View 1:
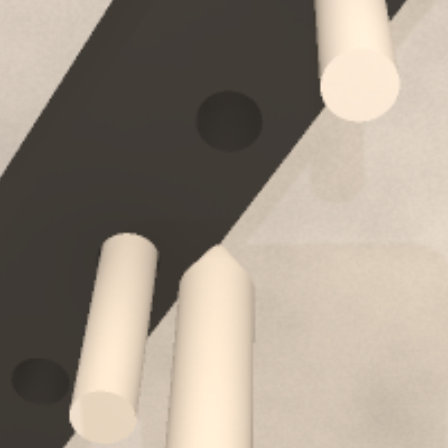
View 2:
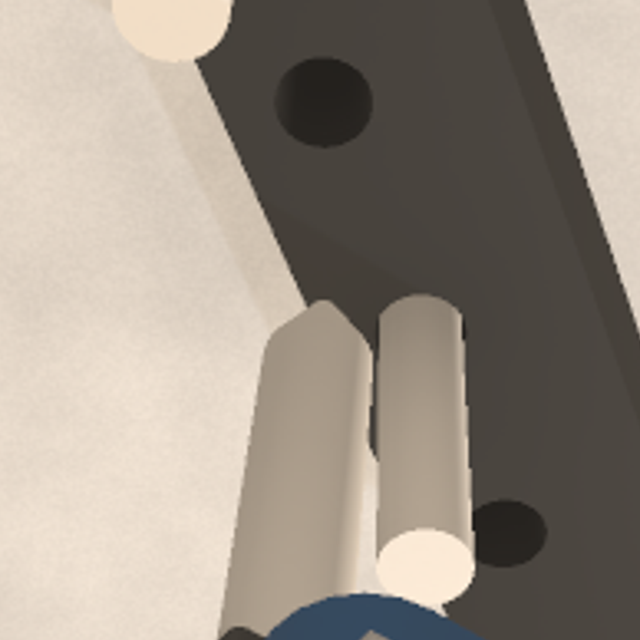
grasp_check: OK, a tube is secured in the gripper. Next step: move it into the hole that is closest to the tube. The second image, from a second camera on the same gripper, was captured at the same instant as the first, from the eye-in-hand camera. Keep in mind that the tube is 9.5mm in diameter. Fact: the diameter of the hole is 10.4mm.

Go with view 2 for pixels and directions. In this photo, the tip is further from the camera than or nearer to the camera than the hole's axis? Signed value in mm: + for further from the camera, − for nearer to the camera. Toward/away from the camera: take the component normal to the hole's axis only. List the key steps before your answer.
View 2: tip at [324, 311], hole at [323, 103]
View 1: tip at [218, 252], hole at [229, 121]
Let g be the gap along the axis, d the offset away from view 2's camera, and s the offset to the right in view 2
s ≈ 1.2 mm
In view 2 it looks 18.2 mm out along the axis: 0.44 g + 0.9 d - 0.01 s = 18.2
In view 1 it looks 16.9 mm out along the axis: 0.44 g - 0.53 d - 0.73 s = 16.9
Solving: g = 40.8 mm, d = 0.3 mm
Final answer: 0.3
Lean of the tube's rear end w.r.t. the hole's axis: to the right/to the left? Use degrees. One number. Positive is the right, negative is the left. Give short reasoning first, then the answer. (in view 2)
Tip at [324, 311]
30 mm back along its center line: [300, 512]
If it were straight, that would be at [313, 518]
The difference has a component of 13.1 px to the left
At about 13.08 px/mm, that's 13.1 / 13.08 = 1.0 mm
Its rear end leans asin(1.0 / 30) = 2° that way, so its tip points to the right
Final answer: -2
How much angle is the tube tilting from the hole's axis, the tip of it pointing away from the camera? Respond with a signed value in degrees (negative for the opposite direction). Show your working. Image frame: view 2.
Tip at [324, 311]
30 mm back along its center line: [300, 512]
If it were straight, that would be at [313, 518]
The difference has a component of 4.3 px nearer to the camera
At about 10.37 px/mm, that's 4.3 / 10.37 = 0.4 mm
Its rear end leans asin(0.4 / 30) = 1° that way, so its tip points further from the camera
Final answer: 1
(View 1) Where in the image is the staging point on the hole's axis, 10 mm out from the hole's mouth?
[227, 151]
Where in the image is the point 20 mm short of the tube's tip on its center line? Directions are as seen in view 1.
[213, 346]
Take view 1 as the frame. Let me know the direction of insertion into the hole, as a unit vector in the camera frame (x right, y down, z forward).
[0.01, -0.58, 0.81]
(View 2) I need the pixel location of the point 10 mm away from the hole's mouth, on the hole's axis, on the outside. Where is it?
[320, 146]
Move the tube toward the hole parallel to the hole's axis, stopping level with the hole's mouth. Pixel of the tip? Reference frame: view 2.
[335, 107]
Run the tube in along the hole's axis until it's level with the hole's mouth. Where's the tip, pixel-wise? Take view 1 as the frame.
[227, 114]
